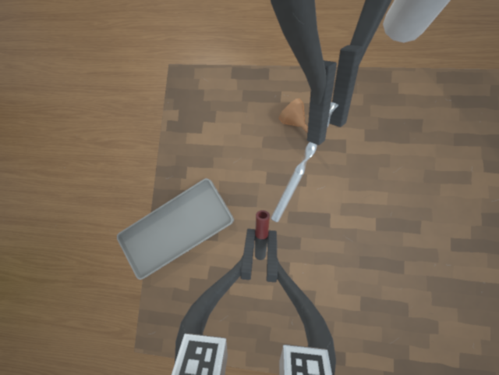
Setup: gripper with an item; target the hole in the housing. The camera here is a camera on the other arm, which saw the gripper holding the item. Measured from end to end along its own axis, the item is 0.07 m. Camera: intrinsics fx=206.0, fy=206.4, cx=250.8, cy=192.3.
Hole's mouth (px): (262, 215)
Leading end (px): (274, 220)
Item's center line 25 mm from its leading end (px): (293, 182)
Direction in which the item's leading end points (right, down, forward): [-0.40, 0.87, 0.28]
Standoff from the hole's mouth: 2 mm
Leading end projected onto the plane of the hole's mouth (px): (274, 222)

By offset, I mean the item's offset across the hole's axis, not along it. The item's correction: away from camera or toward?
Away from the camera.

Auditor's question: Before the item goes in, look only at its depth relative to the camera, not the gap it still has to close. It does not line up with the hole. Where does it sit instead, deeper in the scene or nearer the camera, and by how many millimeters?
Nearer the camera, 5 mm

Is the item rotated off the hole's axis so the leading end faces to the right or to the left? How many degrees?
20° left

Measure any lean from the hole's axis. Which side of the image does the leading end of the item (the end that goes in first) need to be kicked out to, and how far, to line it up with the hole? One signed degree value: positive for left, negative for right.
-20°

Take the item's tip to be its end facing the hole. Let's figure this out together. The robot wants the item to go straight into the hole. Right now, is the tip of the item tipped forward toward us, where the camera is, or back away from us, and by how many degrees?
Forward toward us, 25 degrees.
